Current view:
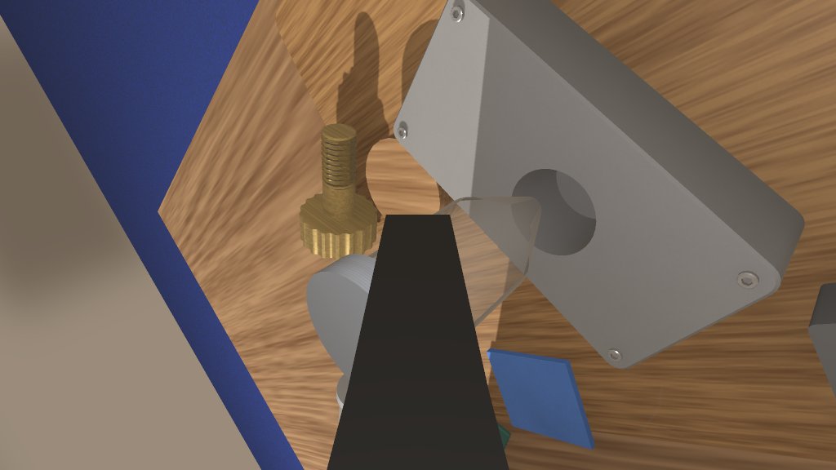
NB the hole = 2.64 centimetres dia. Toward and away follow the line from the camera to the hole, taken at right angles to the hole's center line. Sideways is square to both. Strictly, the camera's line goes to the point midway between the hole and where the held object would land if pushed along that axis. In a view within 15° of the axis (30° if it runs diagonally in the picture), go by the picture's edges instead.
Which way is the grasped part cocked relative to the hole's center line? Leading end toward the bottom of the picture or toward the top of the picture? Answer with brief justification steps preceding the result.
Leading end at [530, 207]
20 mm back along its center line: [488, 240]
If it were straight, that would be at [487, 237]
The difference has a component of 3.2 px toward the bottom of the picture
At about 4.13 px/mm, that's 3.2 / 4.13 = 0.8 mm
Its back end leans asin(0.8 / 20) = 2° that way, so its leading end points toward the top of the picture
Answer: up
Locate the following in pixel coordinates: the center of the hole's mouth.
[550, 213]
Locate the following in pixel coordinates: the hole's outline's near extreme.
[584, 189]
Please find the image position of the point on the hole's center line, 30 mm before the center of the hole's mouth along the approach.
[489, 258]
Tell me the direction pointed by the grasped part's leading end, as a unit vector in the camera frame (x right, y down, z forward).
[0.66, -0.44, 0.61]
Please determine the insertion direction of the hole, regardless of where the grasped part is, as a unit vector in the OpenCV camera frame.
[0.67, -0.40, 0.63]
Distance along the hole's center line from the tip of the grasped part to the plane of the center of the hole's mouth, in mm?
8.4 mm
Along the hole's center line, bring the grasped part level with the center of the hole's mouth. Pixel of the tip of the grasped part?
[546, 196]
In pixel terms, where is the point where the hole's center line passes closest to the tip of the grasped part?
[535, 224]
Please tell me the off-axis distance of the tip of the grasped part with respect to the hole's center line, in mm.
5.0
